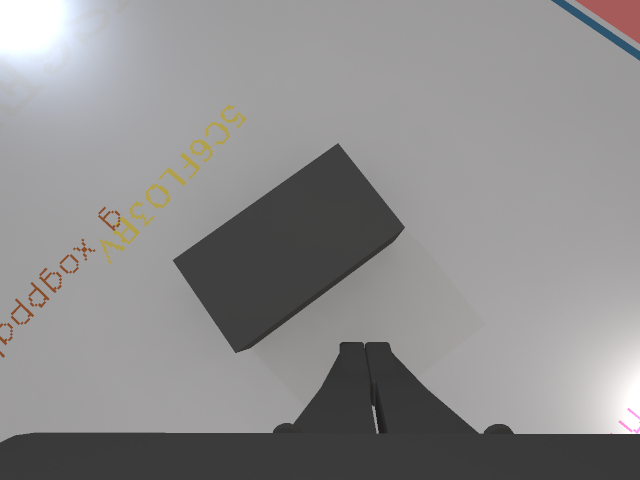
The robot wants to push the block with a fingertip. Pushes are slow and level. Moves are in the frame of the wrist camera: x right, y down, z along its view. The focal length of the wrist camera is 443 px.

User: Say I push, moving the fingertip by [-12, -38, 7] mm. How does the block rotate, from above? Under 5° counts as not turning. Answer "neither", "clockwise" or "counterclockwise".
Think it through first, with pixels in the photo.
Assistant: The push goes from [364, 353] to [323, 221].
In the photo, it goes mostly up.
The center of mass is at [292, 250].
The push's line passes right of the center of mass.
Pushing up, right of the center of mass, turns it counterclockwise.
Answer: counterclockwise

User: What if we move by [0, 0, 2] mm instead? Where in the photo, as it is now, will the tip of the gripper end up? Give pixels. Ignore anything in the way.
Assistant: [363, 351]

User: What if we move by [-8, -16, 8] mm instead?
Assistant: [335, 292]

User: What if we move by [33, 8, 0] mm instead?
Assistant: [480, 379]

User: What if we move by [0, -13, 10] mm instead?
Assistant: [361, 303]

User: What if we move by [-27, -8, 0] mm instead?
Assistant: [271, 324]

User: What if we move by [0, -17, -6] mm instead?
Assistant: [366, 297]
